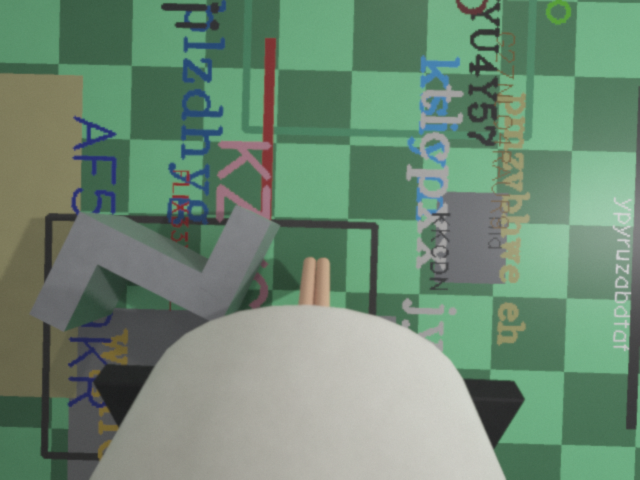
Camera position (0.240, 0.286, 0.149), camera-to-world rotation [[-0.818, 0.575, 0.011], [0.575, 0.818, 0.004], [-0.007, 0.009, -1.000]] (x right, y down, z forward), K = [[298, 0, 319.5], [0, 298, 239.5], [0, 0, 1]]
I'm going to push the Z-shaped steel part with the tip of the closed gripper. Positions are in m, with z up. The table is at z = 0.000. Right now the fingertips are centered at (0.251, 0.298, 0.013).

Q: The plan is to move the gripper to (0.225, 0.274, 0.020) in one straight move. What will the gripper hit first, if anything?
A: Nothing

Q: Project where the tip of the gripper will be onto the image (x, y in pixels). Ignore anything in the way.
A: (333, 196)
